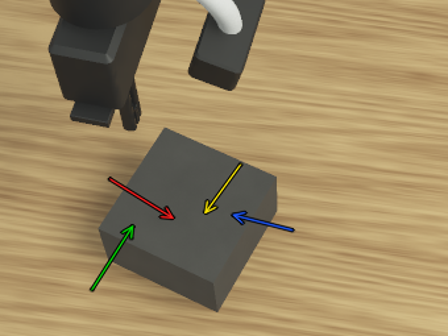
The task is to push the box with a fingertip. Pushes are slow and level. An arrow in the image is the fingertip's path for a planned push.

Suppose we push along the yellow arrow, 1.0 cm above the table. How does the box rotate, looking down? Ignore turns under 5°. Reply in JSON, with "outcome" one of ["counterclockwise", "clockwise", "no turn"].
{"outcome": "no turn"}
